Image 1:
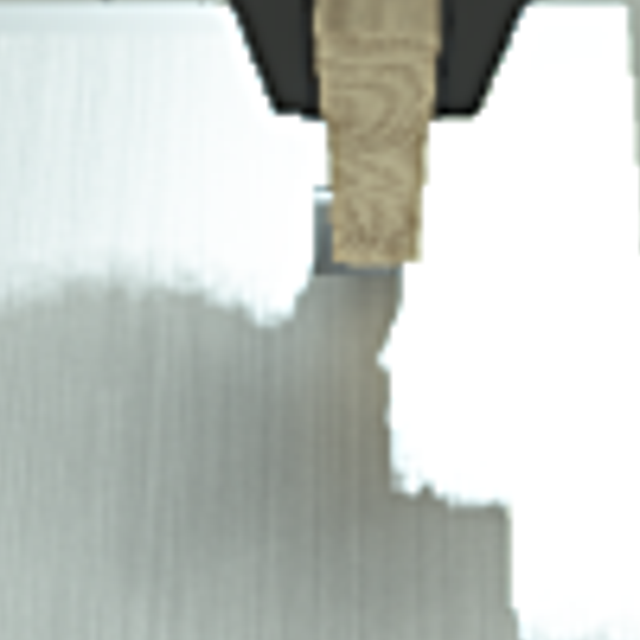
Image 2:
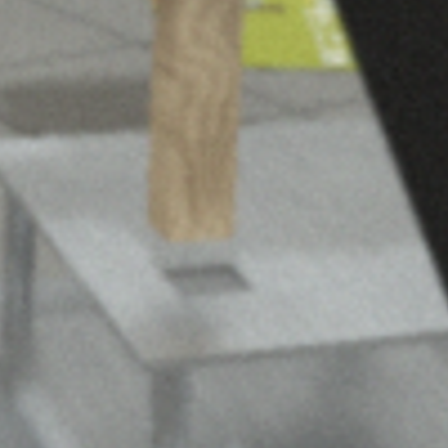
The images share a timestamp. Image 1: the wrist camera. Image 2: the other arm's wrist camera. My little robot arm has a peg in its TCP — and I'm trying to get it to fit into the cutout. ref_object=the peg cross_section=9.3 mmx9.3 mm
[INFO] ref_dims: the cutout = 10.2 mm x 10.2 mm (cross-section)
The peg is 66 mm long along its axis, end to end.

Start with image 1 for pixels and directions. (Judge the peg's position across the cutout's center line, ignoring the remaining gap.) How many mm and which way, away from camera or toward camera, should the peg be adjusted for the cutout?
1.6 mm away from the camera.
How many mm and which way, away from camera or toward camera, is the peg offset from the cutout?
1.6 mm toward the camera.
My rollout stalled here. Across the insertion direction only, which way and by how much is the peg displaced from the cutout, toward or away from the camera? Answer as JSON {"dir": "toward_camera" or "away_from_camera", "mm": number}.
{"dir": "toward_camera", "mm": 1.6}
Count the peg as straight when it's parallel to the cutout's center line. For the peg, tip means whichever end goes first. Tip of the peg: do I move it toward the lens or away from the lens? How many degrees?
Toward the lens, 3°
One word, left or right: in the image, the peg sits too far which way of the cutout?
right
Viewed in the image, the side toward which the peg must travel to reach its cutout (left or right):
Left
